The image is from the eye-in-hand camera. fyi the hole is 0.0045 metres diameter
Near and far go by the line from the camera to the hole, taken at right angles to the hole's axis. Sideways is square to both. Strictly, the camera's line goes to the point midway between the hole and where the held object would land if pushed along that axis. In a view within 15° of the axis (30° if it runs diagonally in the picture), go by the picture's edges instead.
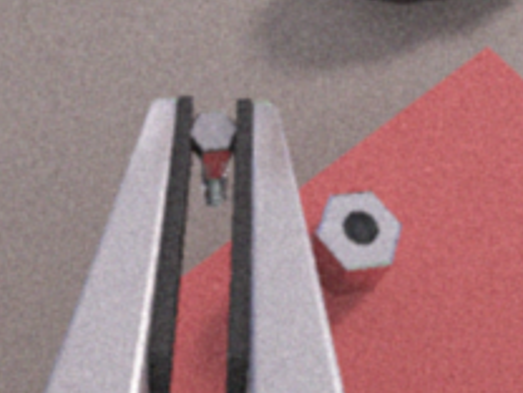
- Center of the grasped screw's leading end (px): [214, 196]
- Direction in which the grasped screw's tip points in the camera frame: [0.01, 0.60, 0.80]
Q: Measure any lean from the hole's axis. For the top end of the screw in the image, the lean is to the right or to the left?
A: left
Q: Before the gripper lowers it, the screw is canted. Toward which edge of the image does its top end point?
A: Left
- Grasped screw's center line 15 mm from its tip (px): [213, 138]
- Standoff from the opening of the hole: 2.6 mm
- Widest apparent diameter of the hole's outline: 39 px
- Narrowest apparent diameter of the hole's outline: 34 px
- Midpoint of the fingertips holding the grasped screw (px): [214, 121]
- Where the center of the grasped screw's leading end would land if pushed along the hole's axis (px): [212, 205]
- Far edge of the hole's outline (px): [366, 211]
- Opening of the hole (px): [360, 227]
